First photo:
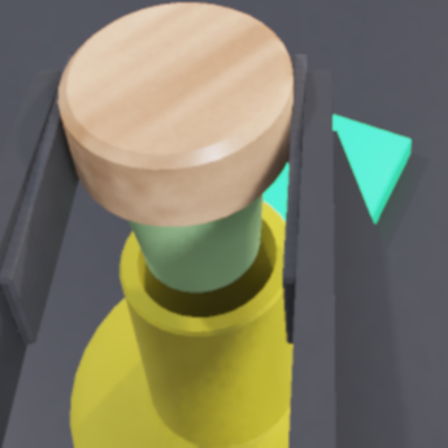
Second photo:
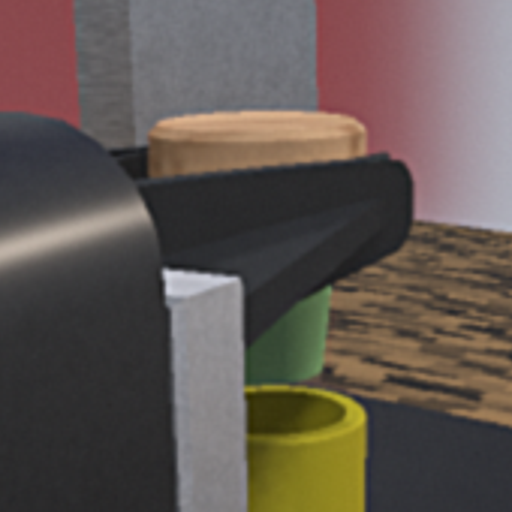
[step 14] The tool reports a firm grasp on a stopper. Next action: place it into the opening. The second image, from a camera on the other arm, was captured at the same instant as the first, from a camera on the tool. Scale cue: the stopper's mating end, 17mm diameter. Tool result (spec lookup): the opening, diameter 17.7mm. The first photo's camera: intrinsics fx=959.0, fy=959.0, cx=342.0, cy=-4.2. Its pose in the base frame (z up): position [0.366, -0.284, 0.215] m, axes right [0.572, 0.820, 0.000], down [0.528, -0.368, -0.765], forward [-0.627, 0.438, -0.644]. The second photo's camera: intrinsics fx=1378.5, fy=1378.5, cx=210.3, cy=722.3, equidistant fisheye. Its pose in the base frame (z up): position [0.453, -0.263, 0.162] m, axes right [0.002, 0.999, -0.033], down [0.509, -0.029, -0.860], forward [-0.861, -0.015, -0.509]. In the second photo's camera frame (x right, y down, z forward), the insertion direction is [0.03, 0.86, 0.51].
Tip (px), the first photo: (202, 241)
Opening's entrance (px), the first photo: (207, 255)
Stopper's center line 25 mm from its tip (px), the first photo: (179, 98)
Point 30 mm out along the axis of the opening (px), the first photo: (182, 89)
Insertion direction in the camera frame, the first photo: [0.00, 0.76, 0.64]
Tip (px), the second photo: (262, 368)
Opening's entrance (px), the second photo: (272, 411)
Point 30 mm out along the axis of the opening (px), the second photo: (267, 160)
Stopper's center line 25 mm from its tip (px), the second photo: (257, 154)
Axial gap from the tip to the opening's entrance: 6 mm
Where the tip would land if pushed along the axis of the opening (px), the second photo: (263, 416)
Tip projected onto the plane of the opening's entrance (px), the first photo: (206, 270)

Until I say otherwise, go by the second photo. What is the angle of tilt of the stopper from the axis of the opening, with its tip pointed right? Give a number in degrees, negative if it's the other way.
0

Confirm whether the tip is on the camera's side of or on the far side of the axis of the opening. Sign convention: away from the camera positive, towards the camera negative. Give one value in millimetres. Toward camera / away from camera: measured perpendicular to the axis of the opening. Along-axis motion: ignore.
-2

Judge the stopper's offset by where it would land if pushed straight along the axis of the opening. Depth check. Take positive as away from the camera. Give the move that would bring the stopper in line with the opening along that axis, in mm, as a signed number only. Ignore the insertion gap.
+2

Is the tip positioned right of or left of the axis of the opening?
Left

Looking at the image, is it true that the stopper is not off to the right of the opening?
Yes

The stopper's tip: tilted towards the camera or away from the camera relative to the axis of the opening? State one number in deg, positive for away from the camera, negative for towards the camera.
0
